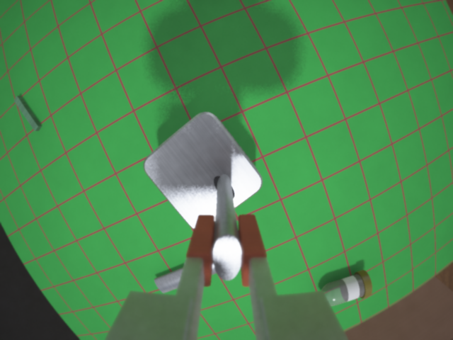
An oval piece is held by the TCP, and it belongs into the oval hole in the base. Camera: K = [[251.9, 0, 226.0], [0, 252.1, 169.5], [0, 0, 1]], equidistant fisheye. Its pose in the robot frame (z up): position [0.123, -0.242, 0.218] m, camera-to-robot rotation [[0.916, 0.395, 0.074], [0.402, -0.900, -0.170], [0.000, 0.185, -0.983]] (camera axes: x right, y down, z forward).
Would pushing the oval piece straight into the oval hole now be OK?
No. Turn the oval piece 37.9° counterclockwise, as seen from its rear end. Then slide it straight in.

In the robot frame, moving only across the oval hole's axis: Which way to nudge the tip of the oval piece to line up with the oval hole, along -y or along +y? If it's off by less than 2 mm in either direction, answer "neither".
neither

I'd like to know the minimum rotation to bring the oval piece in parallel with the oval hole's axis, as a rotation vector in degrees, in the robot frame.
[-1, -2, 0]

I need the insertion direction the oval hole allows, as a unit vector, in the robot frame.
[0.00, 0.00, -1.00]
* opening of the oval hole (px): (224, 188)
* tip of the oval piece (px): (224, 188)
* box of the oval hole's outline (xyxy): [213, 176, 235, 199]
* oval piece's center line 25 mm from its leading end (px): (224, 199)
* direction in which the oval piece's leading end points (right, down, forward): [-0.02, -0.21, 0.98]
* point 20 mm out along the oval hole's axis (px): (224, 196)

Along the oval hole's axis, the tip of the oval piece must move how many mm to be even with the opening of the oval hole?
Hard to tell from nearly end-on: roughly 0 to 8 mm. A look from the side would help.
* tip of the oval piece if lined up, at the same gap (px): (224, 188)
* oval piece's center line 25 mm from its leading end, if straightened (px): (224, 198)
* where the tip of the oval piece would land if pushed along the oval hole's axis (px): (224, 188)
